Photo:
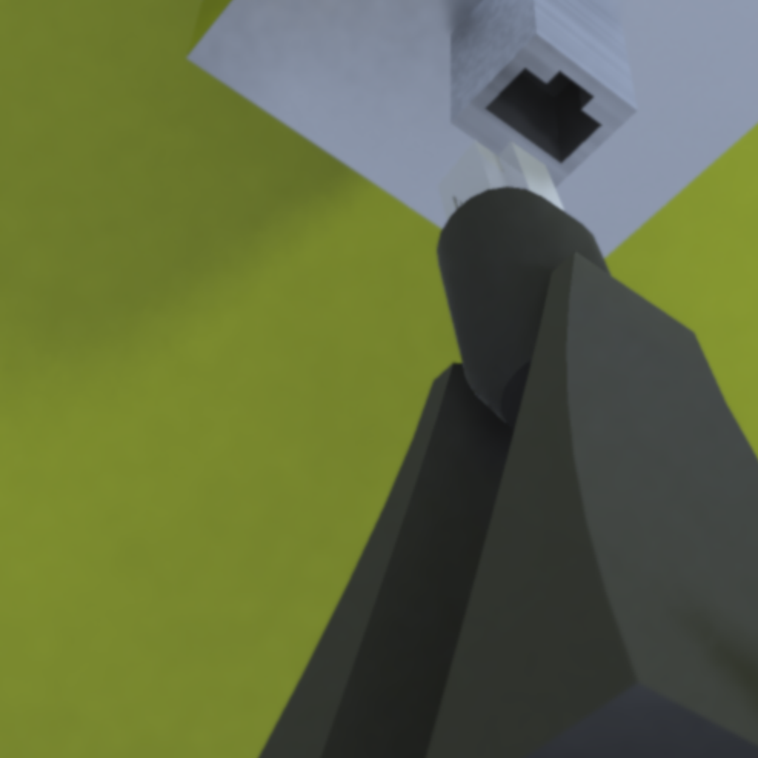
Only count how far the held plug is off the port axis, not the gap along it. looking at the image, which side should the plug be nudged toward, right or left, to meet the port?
right

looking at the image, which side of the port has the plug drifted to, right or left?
left

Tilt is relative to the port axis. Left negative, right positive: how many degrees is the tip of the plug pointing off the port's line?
-8°

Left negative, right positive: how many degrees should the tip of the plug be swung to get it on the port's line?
8°

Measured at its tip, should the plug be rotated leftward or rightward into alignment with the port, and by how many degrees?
Rightward, 8°

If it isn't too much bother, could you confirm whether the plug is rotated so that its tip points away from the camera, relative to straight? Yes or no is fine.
Yes

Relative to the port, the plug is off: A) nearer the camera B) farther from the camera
B

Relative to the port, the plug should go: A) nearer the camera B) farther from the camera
A
